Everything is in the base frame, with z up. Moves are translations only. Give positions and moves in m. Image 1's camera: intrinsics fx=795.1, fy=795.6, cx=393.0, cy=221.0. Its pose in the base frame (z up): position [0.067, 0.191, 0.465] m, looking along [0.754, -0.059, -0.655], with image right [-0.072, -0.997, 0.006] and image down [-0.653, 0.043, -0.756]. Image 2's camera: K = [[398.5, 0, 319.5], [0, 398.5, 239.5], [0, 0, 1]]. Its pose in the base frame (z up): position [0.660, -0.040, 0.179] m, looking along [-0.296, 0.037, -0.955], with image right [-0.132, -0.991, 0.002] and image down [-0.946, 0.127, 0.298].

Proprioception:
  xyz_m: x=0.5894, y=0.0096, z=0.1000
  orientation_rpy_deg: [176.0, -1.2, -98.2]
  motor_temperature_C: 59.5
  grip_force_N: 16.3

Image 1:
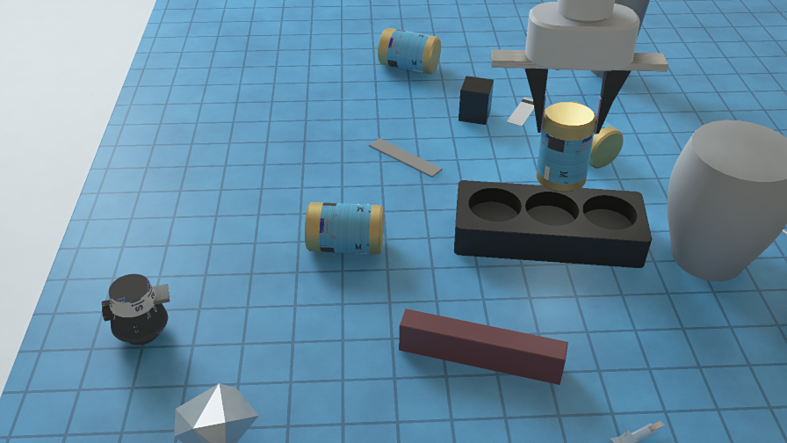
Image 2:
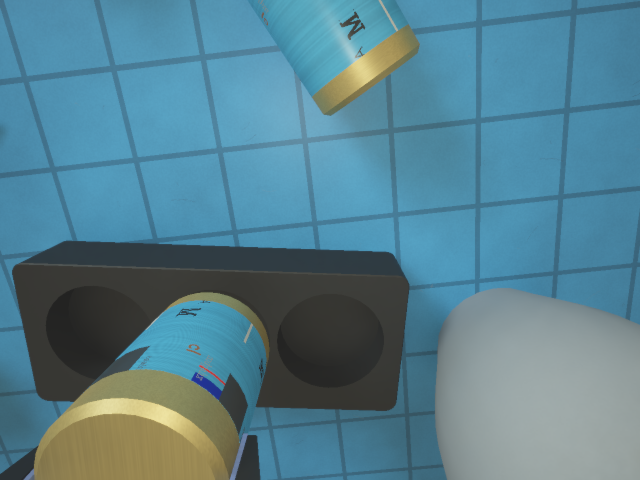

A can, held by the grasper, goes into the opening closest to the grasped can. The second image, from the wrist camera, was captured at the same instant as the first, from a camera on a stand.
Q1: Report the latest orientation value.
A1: [176.0, -1.2, -98.2]
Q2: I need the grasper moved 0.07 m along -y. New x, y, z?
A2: x=0.5894, y=-0.0604, z=0.1000
